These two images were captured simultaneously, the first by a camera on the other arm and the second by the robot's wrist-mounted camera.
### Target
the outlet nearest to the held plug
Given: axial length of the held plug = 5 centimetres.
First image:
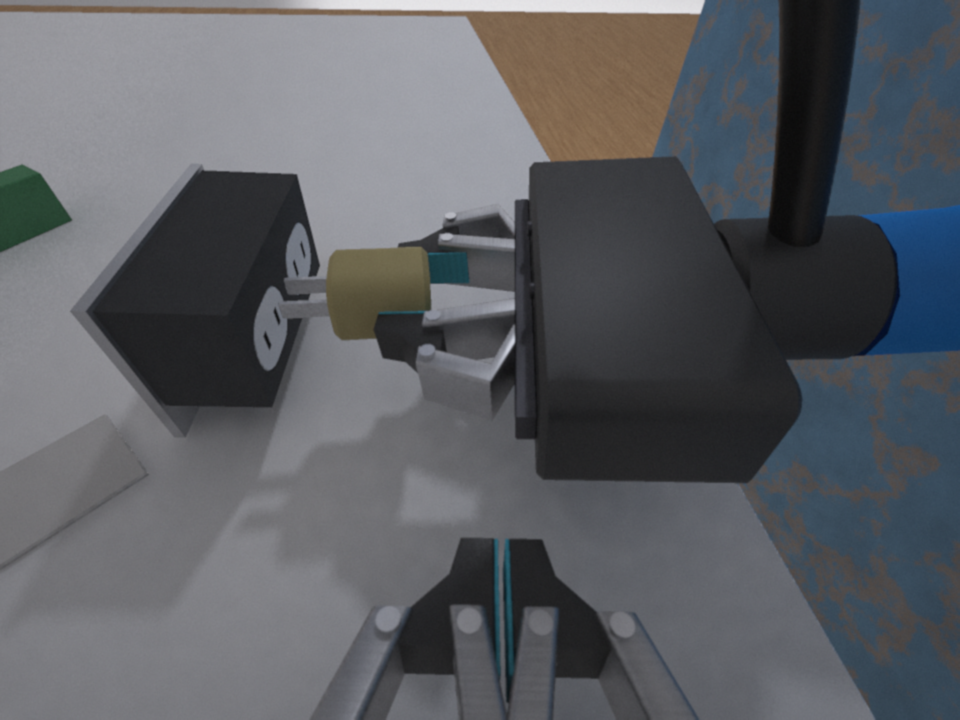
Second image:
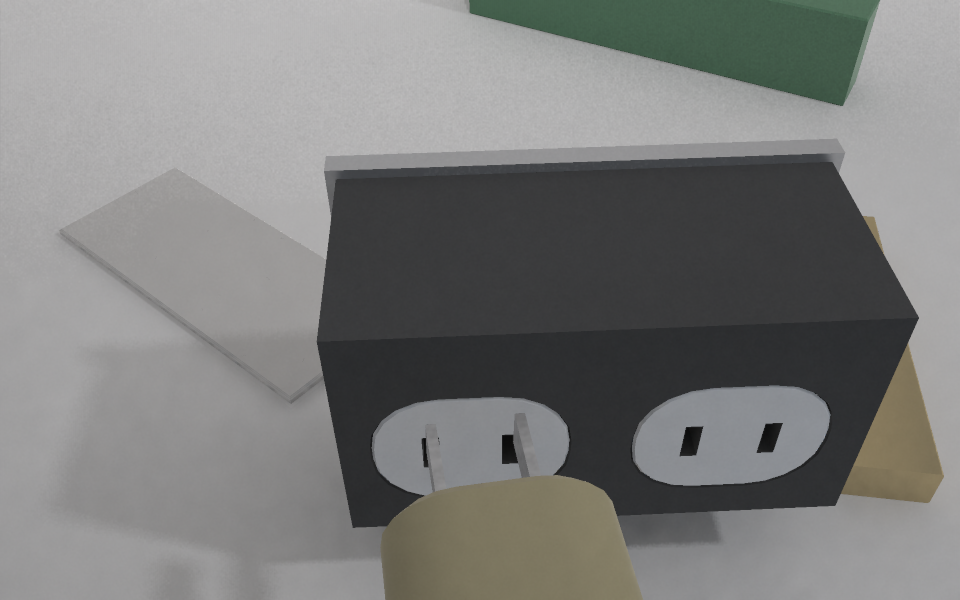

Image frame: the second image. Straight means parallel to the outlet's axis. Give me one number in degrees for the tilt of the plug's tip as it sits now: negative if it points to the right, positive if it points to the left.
+6.7°
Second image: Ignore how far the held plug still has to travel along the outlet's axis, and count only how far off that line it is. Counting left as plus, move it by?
0.7 mm
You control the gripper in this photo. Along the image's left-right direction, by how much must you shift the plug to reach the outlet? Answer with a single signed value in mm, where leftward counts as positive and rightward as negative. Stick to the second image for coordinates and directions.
+0.7 mm
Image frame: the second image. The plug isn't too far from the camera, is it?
No, it isn't.
